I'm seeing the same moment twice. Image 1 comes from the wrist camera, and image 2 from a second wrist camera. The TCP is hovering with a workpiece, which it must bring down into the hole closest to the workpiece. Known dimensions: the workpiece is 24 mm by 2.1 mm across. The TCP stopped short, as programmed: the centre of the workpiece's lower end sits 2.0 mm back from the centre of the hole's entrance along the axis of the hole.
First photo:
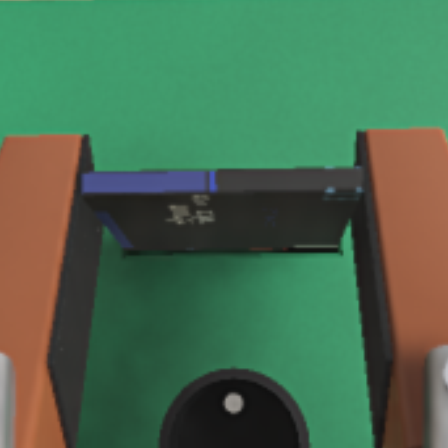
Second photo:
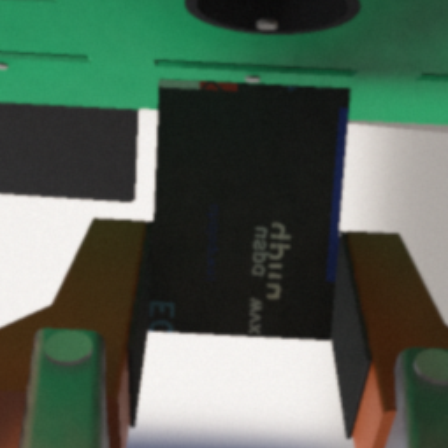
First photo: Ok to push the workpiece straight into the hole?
Yes. It's lined up and straight, so guide it straight in.
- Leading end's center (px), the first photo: (231, 240)
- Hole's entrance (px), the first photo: (231, 242)
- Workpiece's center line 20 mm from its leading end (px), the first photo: (225, 207)
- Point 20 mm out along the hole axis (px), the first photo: (226, 210)
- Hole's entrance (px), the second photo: (255, 68)
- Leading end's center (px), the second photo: (254, 84)
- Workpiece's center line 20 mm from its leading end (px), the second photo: (244, 244)
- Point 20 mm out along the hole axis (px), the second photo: (245, 229)
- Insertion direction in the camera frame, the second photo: [0.05, -0.99, -0.16]
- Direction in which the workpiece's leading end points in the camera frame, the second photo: [0.05, -0.99, -0.16]
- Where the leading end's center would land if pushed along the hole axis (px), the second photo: (255, 68)
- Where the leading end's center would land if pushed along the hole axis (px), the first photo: (231, 242)
